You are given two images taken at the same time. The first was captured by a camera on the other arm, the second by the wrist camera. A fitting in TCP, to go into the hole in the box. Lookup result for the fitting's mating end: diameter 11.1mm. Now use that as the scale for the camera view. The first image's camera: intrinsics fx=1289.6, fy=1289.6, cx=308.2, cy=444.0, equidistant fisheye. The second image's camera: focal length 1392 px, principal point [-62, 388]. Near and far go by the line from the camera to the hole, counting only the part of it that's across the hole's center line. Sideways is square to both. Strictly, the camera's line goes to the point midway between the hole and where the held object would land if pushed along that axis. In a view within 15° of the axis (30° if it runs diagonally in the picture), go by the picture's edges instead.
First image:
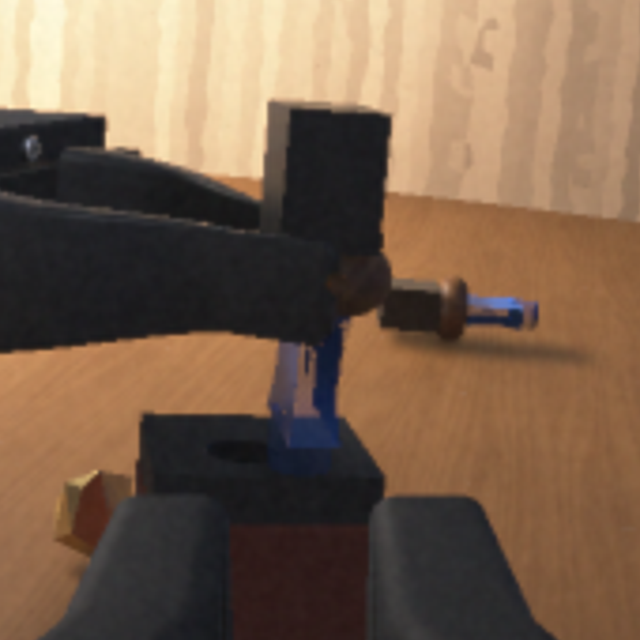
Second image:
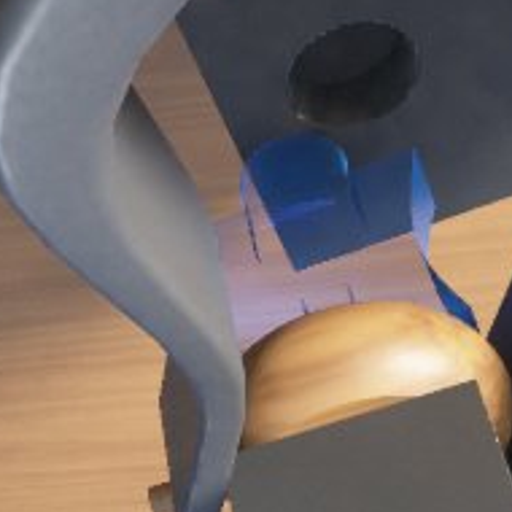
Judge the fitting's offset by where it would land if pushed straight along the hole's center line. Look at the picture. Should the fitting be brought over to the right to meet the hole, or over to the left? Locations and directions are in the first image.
left

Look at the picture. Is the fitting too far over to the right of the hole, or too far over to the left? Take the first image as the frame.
right

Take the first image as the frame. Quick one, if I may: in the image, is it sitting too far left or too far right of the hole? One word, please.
right

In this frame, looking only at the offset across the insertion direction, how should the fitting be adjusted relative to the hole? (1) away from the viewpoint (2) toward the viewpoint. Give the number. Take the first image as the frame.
1

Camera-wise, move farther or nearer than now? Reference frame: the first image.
Farther

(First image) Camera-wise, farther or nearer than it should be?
Nearer
